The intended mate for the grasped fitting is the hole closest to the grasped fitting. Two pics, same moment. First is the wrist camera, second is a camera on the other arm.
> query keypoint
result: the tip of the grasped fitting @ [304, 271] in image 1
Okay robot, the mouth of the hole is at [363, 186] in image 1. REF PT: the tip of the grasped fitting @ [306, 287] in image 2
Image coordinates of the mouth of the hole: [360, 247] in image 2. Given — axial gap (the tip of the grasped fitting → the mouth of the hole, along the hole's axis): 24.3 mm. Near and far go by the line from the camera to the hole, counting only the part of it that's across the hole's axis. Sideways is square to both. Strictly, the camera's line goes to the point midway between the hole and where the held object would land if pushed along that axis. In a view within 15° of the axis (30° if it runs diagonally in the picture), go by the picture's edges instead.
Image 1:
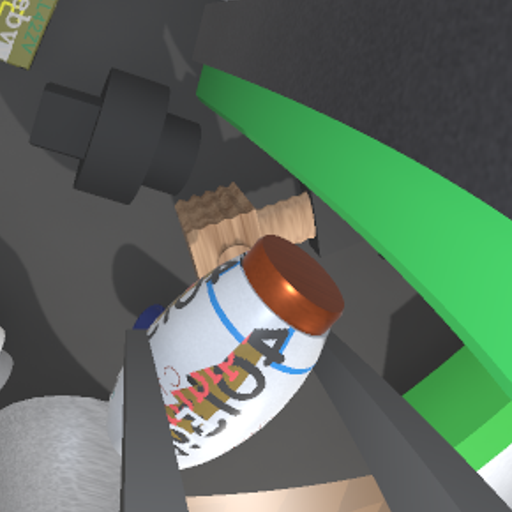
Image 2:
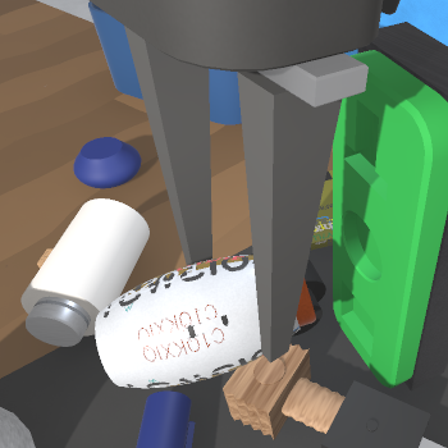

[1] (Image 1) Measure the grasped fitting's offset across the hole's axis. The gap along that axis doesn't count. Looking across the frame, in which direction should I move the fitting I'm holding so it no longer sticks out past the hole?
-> To the right.
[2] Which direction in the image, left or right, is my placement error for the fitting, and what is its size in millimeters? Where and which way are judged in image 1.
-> Left, 4.2 mm
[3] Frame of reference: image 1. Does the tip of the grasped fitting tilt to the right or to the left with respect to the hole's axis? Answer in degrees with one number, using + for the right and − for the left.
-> 15
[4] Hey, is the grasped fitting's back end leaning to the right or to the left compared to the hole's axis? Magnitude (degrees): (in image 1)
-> 15° left
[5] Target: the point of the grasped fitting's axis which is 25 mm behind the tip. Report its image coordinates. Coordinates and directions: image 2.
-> [241, 307]
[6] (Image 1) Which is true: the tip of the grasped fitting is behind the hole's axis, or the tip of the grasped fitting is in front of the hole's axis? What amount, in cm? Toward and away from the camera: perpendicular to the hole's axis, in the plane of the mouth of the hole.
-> 0.73 cm behind
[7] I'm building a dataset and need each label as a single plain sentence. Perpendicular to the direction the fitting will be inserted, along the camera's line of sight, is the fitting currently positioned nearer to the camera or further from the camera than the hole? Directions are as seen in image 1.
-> It is positioned further from the camera.
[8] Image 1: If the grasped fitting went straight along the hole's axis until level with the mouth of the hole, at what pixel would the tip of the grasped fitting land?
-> [346, 173]
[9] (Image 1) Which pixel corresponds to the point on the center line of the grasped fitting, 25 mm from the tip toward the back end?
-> [240, 341]
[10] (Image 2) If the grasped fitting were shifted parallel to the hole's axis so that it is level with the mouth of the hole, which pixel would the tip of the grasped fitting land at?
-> [360, 263]
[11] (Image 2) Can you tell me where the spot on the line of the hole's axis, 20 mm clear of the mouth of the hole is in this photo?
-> [314, 266]
